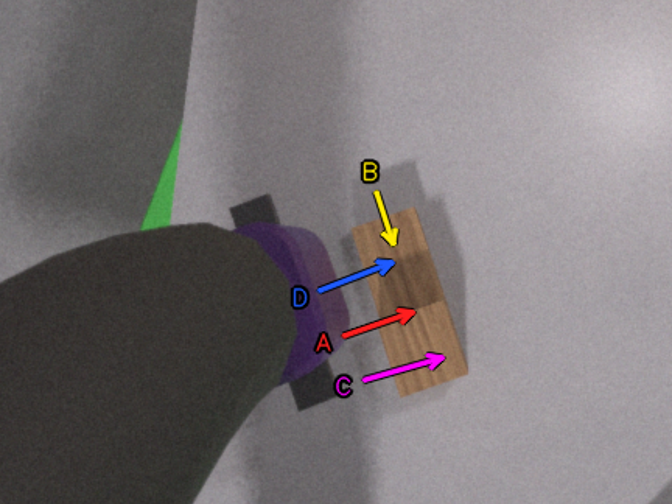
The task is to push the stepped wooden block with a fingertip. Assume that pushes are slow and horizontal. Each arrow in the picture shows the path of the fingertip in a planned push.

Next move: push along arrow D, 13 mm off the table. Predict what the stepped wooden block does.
It slides, and turns clockwise by about 20° (seen from above).
